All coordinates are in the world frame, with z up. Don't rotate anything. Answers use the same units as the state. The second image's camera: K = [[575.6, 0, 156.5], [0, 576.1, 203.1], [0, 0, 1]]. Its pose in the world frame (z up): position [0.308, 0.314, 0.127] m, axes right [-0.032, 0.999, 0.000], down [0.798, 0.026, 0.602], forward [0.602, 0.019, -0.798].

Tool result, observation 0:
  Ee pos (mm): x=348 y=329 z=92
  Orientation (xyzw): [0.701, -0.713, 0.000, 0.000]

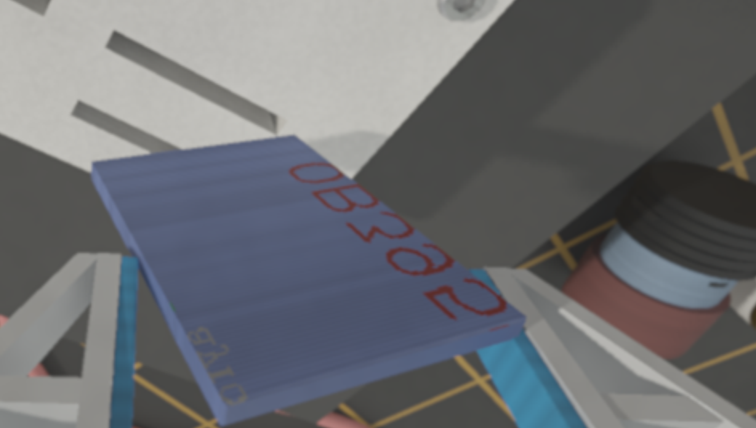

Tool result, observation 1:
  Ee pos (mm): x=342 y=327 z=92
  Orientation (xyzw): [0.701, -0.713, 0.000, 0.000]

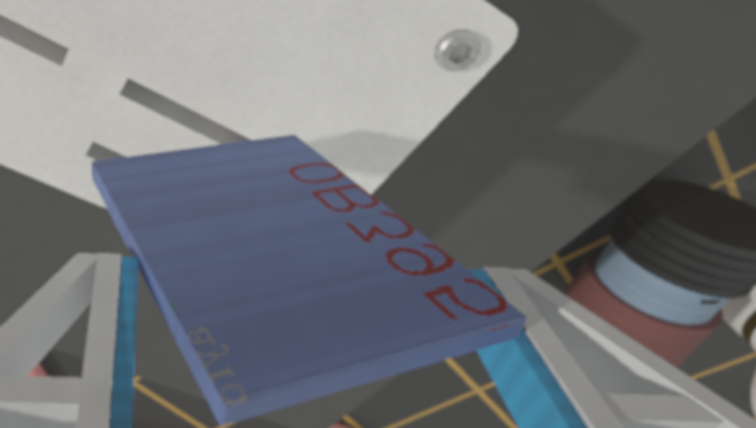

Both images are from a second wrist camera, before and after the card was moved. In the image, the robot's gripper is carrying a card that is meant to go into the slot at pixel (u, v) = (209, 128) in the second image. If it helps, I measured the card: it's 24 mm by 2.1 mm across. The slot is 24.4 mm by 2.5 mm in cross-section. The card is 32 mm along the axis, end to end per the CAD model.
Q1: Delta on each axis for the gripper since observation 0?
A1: x=-6 y=-2 z=0

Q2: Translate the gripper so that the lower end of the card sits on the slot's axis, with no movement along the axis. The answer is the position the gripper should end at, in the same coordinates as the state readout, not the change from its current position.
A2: x=344 y=329 z=92
